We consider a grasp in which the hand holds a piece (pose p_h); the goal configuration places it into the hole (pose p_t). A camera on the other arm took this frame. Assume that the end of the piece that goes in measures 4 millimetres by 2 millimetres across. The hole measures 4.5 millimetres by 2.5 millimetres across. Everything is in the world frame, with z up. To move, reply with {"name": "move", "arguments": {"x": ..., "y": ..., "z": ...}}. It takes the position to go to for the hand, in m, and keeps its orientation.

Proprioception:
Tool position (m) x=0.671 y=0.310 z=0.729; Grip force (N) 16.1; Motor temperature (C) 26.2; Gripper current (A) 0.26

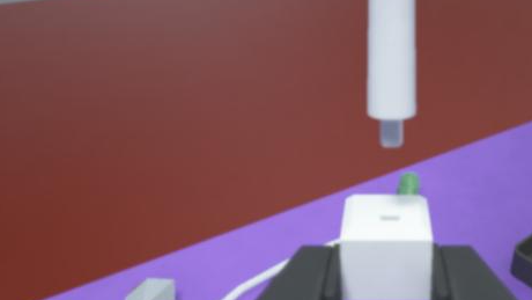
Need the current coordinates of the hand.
x=0.671 y=0.310 z=0.729
